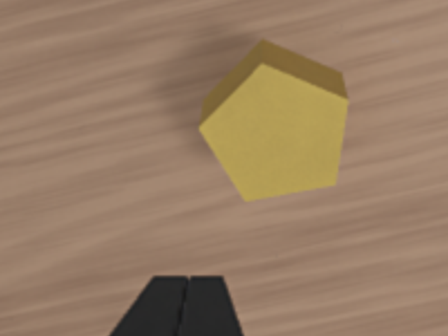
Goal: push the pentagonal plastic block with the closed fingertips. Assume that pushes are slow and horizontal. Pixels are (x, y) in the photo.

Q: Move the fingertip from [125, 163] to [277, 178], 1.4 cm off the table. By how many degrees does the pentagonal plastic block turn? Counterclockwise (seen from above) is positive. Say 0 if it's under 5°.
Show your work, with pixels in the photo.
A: In the photo, it goes mostly right.
The center of mass is at [277, 121]. Projected to the push's height, it's at [277, 127].
The push's line passes below the center of mass.
Pushing right, below the center of mass, turns it counterclockwise.
Answer: 35
